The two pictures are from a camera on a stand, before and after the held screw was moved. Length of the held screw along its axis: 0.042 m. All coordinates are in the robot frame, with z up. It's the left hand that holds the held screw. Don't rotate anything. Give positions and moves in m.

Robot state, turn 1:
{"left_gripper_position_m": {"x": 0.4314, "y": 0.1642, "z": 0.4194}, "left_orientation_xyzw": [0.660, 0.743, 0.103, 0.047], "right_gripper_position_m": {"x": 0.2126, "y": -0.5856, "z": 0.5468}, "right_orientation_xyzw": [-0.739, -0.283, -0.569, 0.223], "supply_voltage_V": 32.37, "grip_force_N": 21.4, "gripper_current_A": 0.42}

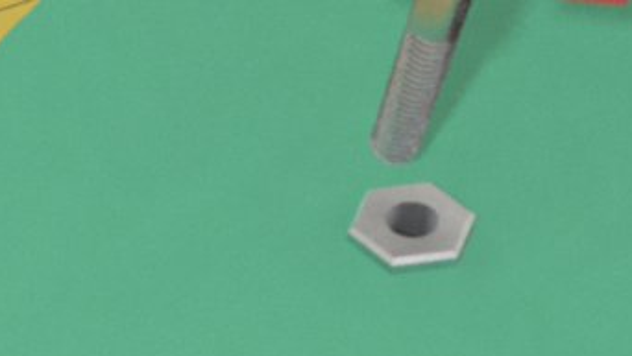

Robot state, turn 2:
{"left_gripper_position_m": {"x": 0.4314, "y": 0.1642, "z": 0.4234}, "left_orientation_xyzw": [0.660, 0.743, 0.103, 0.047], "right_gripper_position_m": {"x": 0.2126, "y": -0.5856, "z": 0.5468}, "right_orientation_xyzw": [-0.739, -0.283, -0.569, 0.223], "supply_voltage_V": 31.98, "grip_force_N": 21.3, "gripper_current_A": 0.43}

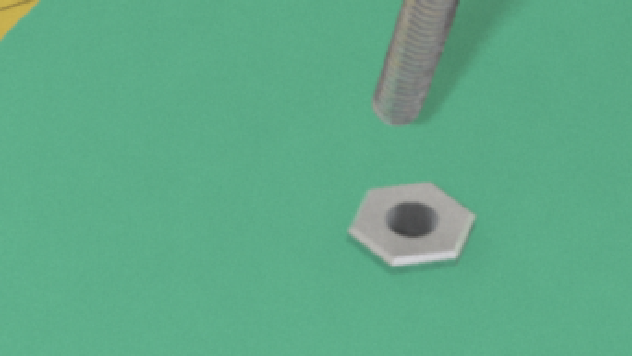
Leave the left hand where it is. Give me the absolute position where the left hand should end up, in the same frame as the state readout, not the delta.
{"x": 0.4314, "y": 0.1642, "z": 0.4234}
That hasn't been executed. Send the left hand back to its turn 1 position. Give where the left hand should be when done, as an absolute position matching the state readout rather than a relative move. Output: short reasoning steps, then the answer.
Now at {"x": 0.4314, "y": 0.1642, "z": 0.4234}
Move by {"x": 0.0000, "y": 0.0000, "z": -0.0040}
x: 0.4314 + 0.0000 = 0.4314
y: 0.1642 + 0.0000 = 0.1642
z: 0.4234 - 0.0040 = 0.4194
Final answer: {"x": 0.4314, "y": 0.1642, "z": 0.4194}
